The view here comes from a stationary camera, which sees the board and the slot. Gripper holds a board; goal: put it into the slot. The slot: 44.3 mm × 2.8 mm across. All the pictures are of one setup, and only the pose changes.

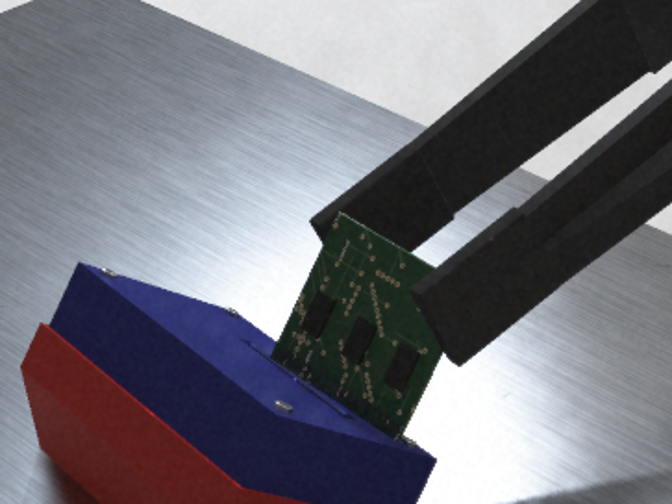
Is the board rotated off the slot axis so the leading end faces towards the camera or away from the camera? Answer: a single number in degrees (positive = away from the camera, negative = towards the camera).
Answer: 0
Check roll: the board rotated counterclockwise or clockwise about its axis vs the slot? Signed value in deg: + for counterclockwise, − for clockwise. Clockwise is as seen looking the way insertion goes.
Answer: 10

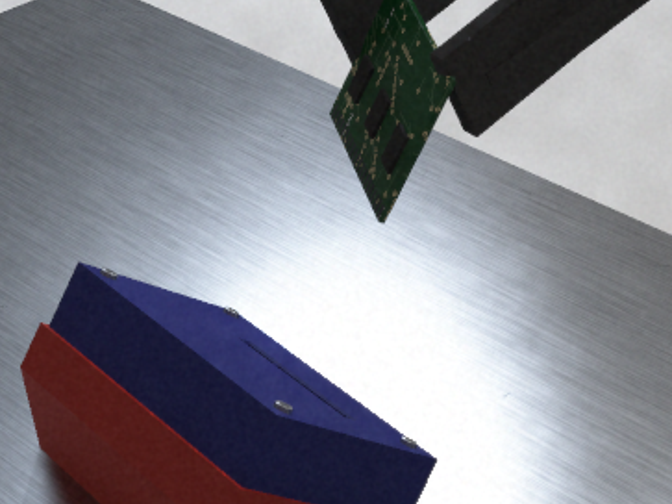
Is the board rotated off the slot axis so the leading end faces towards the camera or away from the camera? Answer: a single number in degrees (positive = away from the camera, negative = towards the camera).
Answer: 22
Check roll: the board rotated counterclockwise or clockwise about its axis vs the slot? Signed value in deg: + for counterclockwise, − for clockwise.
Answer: -12

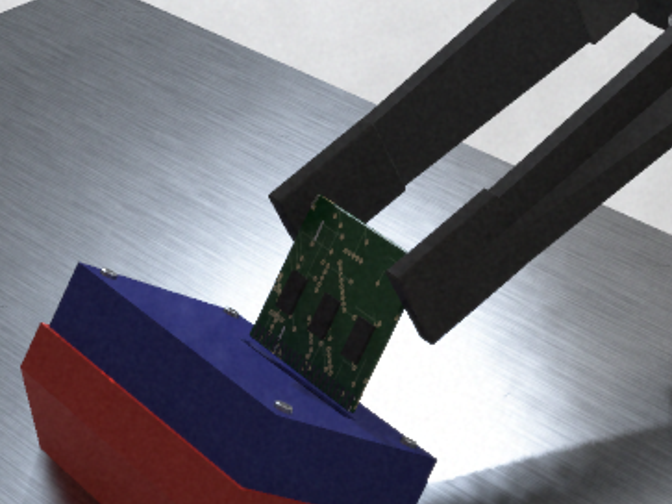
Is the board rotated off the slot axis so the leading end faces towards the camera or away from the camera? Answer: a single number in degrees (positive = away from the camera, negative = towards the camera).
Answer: 0
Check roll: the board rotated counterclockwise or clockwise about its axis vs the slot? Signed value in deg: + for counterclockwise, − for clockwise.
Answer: 0

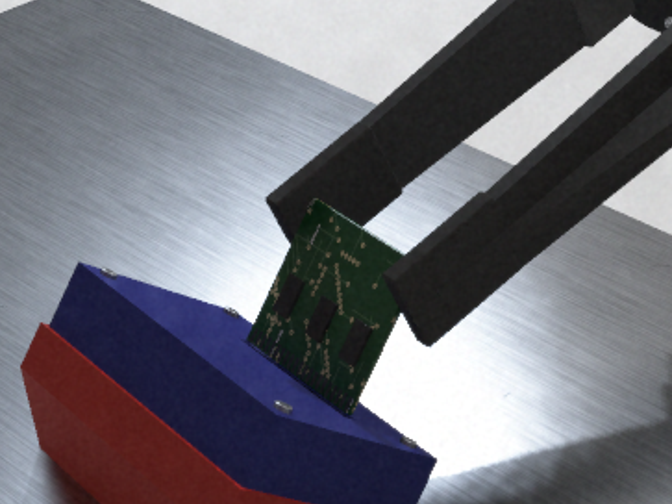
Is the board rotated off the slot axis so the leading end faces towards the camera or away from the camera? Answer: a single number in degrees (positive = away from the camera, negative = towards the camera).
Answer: 0
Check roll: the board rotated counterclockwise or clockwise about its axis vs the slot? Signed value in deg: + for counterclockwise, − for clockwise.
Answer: 0

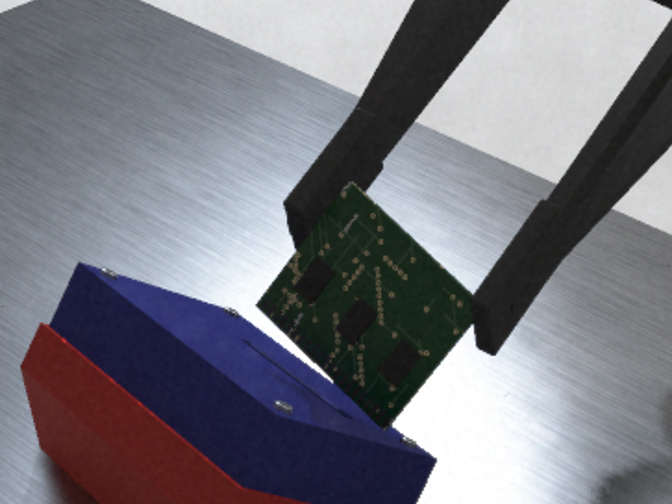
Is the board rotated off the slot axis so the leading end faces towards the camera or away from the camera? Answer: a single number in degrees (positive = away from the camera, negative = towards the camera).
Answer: 12
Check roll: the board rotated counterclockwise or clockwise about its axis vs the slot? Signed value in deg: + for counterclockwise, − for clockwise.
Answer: 27

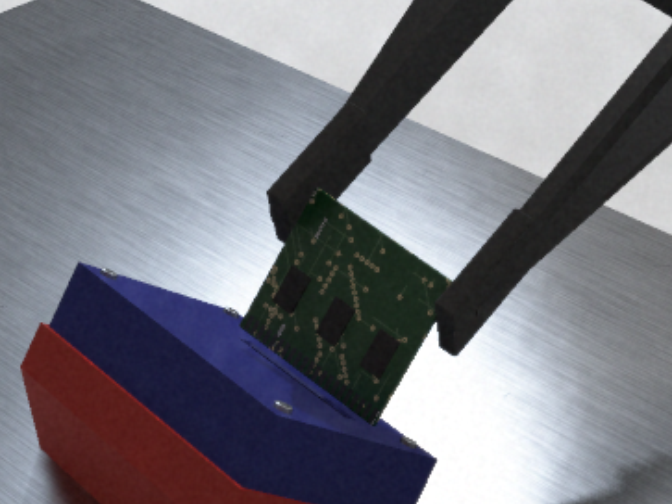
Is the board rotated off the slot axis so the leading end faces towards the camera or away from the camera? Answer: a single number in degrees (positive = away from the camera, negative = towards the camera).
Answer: 4
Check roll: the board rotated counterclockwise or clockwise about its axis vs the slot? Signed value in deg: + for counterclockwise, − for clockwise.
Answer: 19

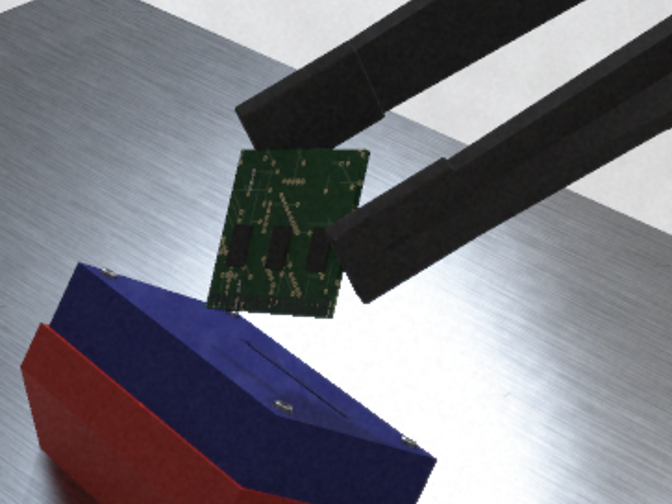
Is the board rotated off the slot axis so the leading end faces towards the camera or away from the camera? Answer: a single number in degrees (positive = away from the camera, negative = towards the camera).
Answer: -15
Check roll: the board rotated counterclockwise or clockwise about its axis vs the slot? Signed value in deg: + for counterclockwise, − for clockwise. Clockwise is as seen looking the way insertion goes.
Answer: -1

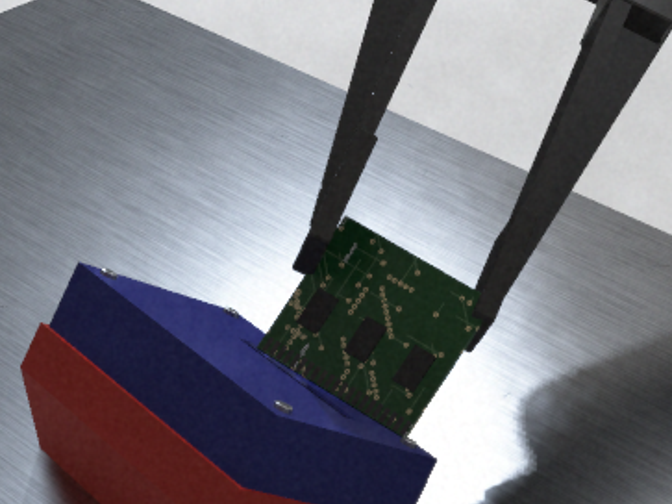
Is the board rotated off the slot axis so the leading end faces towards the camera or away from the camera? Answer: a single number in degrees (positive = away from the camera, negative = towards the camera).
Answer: -15
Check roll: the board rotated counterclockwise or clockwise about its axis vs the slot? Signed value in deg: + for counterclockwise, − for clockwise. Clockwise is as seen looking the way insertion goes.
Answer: 25
